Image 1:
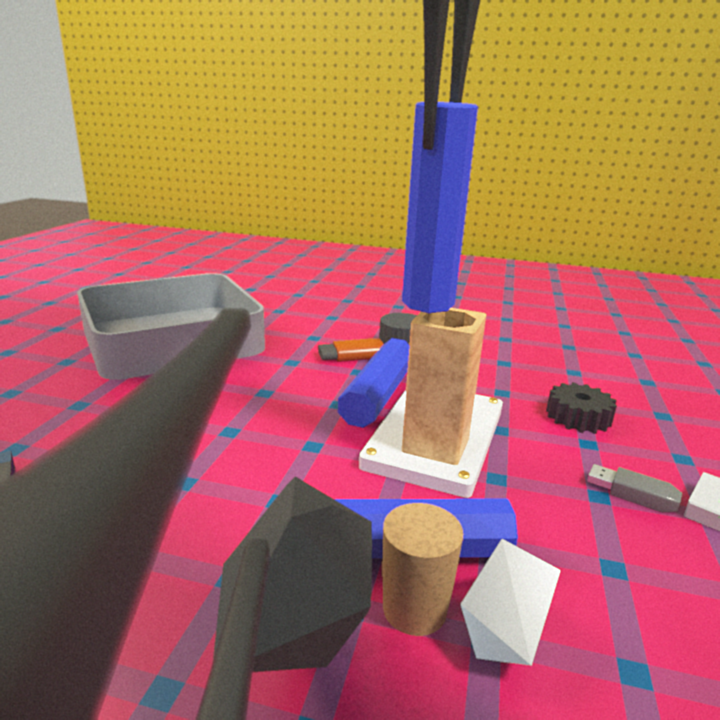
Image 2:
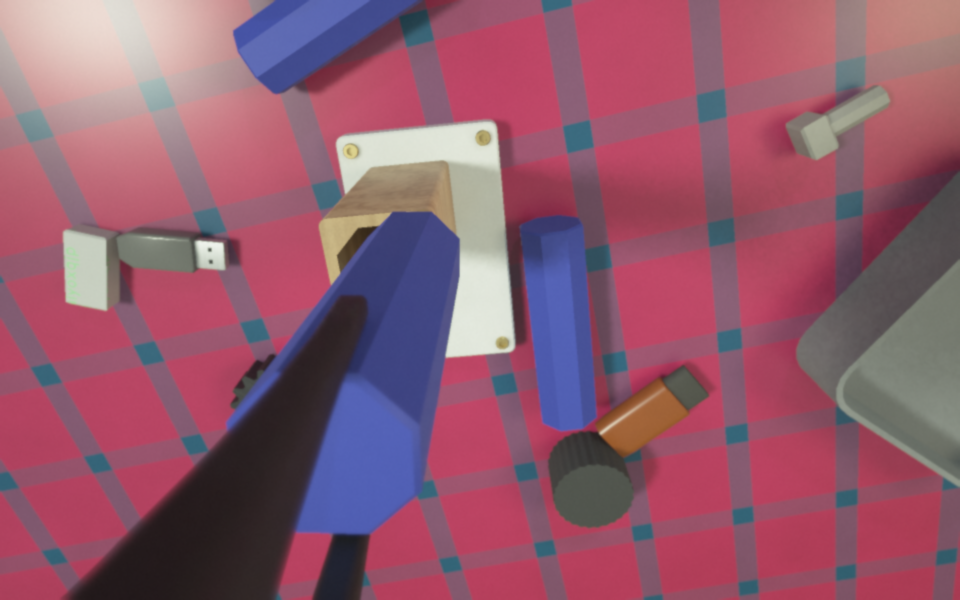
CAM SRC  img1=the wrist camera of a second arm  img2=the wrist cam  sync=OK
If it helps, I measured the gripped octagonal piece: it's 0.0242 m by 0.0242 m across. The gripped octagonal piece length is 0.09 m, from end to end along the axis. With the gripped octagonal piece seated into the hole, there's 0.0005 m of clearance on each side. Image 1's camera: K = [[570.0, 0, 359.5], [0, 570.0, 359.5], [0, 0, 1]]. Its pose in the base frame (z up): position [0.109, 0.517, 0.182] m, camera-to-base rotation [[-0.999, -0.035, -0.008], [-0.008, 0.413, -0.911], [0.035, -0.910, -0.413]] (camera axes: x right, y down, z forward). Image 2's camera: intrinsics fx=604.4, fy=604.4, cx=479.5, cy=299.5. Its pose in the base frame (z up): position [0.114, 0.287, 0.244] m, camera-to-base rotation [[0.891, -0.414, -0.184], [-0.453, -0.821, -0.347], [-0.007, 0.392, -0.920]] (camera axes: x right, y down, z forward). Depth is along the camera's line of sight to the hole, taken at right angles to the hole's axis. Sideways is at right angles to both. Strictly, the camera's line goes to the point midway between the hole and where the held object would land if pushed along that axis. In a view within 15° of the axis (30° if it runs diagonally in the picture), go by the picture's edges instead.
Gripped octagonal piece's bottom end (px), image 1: (428, 304)
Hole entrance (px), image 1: (449, 318)
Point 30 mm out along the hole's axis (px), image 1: (455, 259)
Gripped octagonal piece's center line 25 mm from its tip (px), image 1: (432, 254)
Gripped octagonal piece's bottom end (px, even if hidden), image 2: (414, 255)
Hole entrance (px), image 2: (384, 268)
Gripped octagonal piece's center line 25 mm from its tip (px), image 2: (400, 287)
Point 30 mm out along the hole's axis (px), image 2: (364, 312)
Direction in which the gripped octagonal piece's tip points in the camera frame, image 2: [0.03, -0.36, 0.93]
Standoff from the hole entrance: 7.4 mm
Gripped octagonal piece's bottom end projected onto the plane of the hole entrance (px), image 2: (417, 246)
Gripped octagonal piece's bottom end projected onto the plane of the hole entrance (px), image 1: (426, 318)

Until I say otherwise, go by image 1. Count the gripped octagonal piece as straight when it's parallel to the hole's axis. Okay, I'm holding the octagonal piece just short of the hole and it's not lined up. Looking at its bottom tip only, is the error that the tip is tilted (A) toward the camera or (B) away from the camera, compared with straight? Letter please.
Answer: B

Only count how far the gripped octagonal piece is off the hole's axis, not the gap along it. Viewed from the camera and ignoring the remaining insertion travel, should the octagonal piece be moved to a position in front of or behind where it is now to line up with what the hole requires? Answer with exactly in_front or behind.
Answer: behind

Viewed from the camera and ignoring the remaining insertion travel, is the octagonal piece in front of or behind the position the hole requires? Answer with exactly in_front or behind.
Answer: in_front

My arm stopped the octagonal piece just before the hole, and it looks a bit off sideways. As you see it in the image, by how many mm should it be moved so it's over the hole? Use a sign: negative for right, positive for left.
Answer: -11.2 mm

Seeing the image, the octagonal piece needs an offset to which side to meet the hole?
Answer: The right

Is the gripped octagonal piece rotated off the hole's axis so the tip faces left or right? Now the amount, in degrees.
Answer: 0°

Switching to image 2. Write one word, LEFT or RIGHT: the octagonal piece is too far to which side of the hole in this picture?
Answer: RIGHT

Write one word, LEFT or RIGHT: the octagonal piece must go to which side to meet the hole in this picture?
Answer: LEFT
